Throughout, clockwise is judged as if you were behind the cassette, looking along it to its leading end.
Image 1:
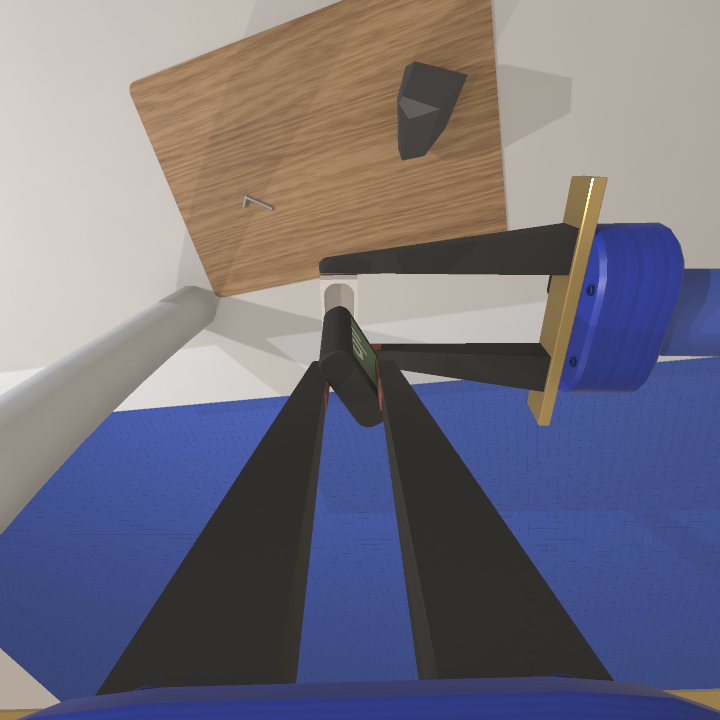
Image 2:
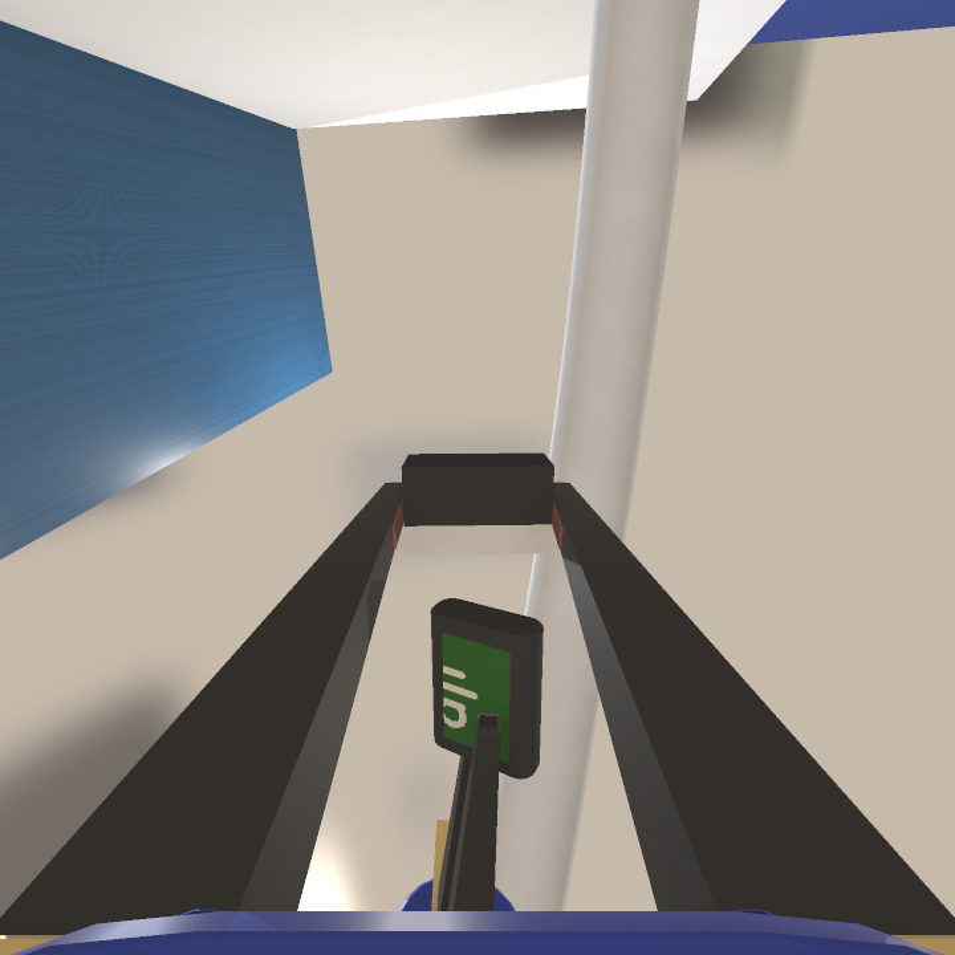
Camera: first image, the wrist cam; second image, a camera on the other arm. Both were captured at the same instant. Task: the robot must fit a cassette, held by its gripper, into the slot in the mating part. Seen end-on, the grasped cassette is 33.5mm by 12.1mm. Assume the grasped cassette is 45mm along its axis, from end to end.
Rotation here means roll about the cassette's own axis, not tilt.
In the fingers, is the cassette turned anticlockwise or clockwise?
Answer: Anticlockwise
